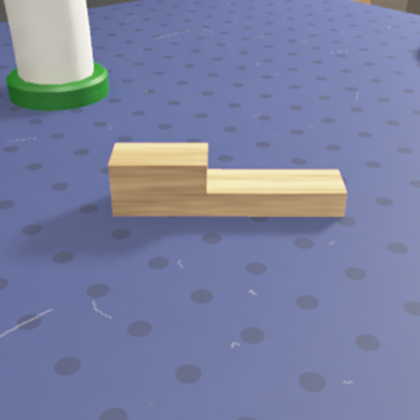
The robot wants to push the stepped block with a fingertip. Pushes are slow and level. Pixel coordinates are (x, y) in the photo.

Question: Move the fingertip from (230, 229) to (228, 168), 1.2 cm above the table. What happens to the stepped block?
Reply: It slides, and turns counterclockwise by about 40° (seen from above).
